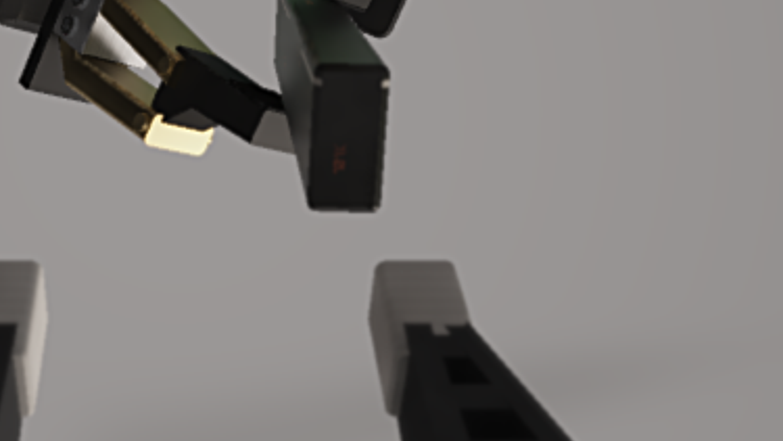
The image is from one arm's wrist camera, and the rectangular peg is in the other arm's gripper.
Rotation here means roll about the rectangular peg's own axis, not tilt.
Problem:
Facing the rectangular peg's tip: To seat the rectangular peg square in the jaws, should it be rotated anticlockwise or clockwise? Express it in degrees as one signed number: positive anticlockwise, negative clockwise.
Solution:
-22
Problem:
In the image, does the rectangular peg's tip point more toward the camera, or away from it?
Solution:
toward
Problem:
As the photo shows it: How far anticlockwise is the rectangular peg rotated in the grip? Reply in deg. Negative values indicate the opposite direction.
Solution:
22
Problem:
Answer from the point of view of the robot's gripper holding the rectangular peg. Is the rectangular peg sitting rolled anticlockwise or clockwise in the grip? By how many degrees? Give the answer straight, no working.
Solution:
22 degrees clockwise
